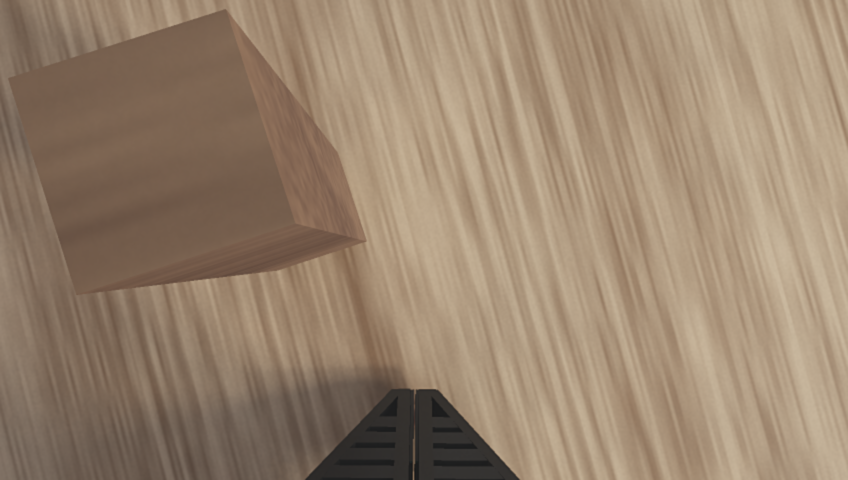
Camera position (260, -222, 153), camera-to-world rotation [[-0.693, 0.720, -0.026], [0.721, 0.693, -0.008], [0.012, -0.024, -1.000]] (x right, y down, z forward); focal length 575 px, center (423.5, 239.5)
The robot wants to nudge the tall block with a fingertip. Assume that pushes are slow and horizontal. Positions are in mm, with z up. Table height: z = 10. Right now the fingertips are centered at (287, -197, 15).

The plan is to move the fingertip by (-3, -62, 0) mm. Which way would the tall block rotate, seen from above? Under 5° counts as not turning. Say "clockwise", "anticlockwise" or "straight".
clockwise
